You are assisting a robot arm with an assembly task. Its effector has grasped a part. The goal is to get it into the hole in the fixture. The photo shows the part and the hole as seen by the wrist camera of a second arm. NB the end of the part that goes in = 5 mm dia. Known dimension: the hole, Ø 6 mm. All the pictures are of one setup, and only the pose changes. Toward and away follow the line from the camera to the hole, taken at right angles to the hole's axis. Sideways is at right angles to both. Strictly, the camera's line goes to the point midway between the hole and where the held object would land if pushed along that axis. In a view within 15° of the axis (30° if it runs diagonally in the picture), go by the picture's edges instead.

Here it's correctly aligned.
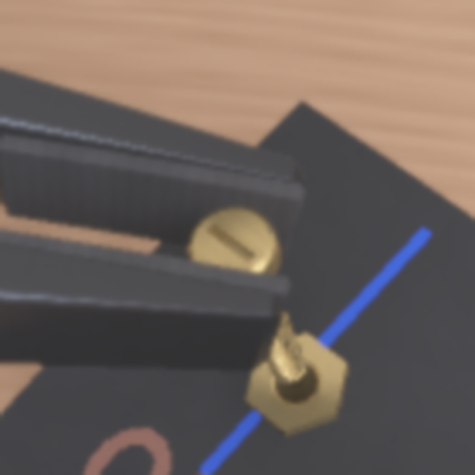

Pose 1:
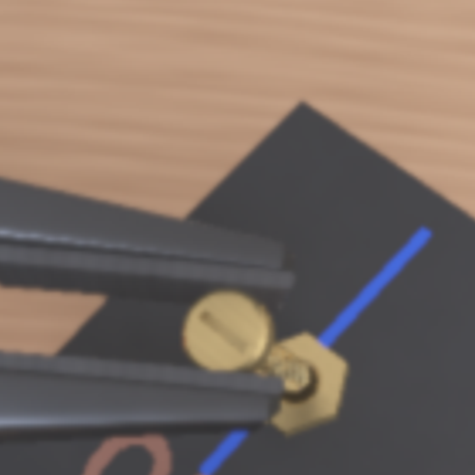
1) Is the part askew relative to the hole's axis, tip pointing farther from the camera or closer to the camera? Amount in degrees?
12 degrees farther

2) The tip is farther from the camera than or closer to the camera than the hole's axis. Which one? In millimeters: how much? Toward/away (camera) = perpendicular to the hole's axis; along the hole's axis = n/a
0 mm

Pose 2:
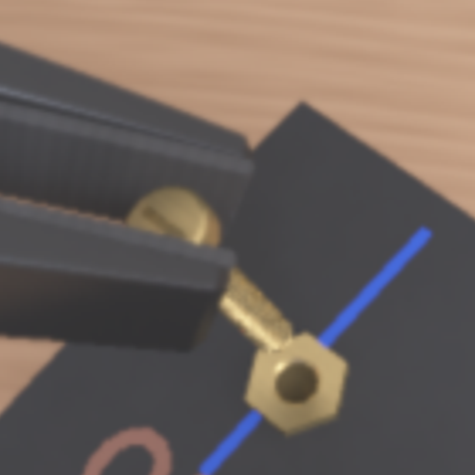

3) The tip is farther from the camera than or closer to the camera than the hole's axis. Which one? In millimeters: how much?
2 mm farther

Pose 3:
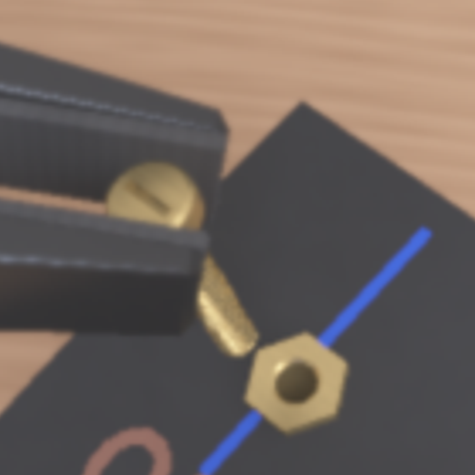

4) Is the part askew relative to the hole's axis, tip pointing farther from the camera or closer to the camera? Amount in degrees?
2 degrees closer

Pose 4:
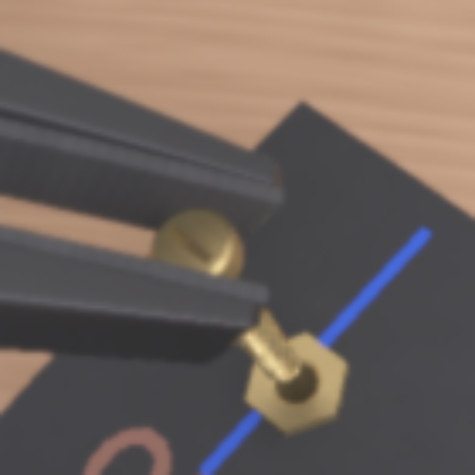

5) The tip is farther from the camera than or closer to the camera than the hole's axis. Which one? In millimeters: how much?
1 mm closer

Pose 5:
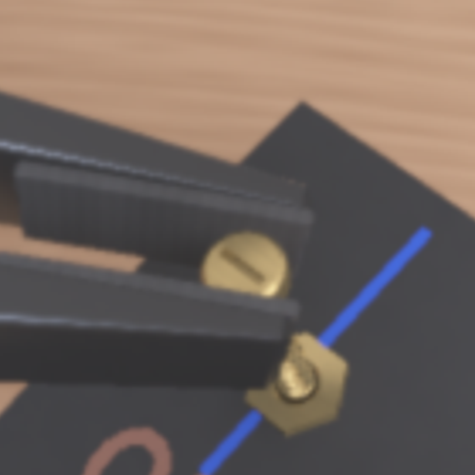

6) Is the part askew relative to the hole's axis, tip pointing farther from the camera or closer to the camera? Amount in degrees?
0 degrees

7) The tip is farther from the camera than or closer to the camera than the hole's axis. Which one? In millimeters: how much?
0 mm

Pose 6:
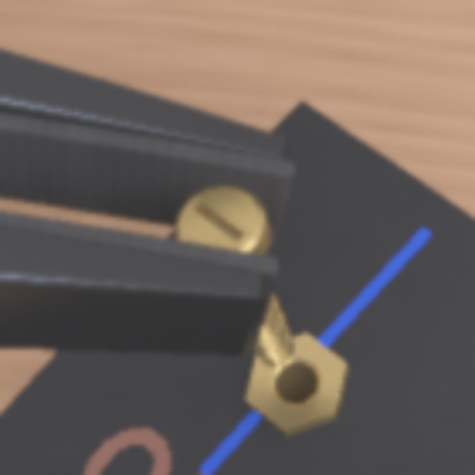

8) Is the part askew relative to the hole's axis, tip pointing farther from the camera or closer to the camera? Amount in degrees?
0 degrees

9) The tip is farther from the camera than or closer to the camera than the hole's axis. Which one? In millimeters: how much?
0 mm

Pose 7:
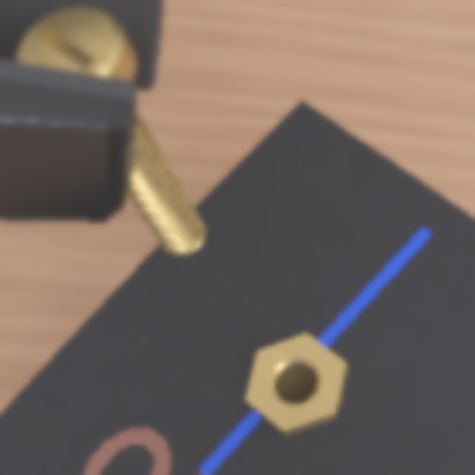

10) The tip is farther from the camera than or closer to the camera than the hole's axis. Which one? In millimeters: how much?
0 mm
